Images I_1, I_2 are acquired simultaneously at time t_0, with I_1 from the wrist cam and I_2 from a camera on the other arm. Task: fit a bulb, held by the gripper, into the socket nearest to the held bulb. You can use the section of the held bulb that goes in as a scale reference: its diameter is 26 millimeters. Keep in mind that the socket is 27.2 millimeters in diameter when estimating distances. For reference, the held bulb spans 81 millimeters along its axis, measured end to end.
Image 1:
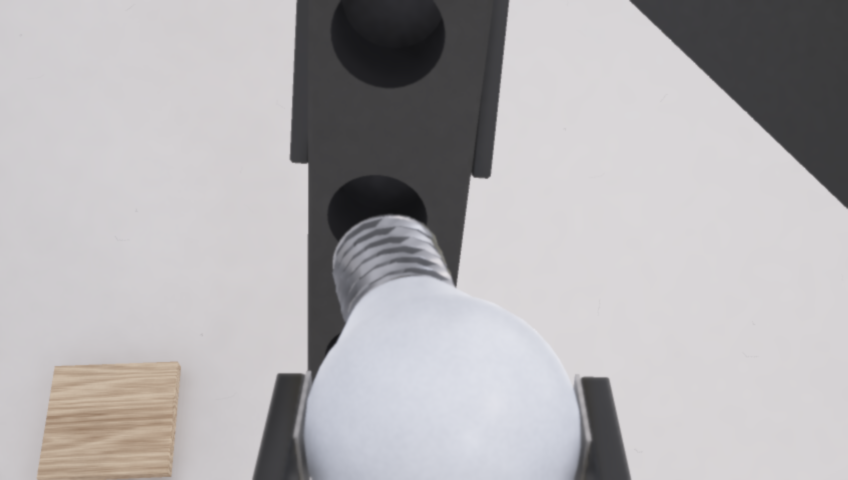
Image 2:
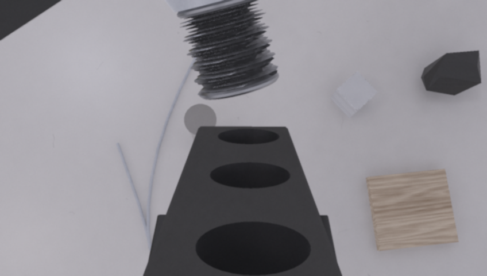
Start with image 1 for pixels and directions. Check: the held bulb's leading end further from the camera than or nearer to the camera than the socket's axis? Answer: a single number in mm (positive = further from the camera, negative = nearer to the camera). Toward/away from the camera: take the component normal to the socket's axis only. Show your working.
Image 1: leading end at [385, 258], socket at [377, 218]
Image 2: leading end at [239, 87], socket at [250, 174]
Let g be the gap along the axis, d the offset away from image 1's camera, and s the offset to the right in image 1
s ≈ 3.1 mm
In image 1 it looks 9.1 mm out along the axis: 0.55 g + 0.84 d - 0.01 s = 9.1
In image 2 it looks 26.3 mm out along the axis: 0.95 g + 0.32 d + 0.01 s = 26.3
Solving: g = 30.8 mm, d = -9.3 mm
Final answer: -9.3
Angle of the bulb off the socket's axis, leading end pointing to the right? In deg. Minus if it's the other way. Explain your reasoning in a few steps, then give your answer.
Leading end at [385, 258]
50 mm back along its center line: [433, 405]
If it were straight, that would be at [368, 413]
The difference has a component of 63.6 px to the right
At about 5.3 px/mm, that's 63.6 / 5.3 = 12.0 mm
Its rear end leans asin(12.0 / 50) = 14° that way, so its leading end points to the left
Final answer: -14
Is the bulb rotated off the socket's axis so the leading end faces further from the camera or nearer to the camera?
further
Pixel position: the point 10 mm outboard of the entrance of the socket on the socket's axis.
[374, 239]
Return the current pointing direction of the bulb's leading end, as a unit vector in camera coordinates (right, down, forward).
[-0.22, -0.55, 0.81]
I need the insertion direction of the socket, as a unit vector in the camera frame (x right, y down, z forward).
[0.02, -0.57, 0.82]
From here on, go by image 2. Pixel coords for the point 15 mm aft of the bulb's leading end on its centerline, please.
[227, 38]
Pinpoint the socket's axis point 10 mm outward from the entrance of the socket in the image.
[250, 145]
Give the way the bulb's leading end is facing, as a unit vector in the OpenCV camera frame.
[0.24, 0.93, 0.29]
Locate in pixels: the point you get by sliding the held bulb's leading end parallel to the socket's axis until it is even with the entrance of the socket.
[239, 183]
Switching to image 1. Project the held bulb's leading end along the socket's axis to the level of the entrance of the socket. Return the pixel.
[392, 190]
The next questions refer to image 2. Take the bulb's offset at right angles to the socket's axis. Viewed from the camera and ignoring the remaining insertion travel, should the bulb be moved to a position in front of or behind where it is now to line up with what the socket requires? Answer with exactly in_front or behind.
behind
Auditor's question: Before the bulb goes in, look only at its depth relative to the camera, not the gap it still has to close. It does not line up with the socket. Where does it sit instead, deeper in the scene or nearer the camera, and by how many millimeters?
Nearer the camera, 9.2 mm
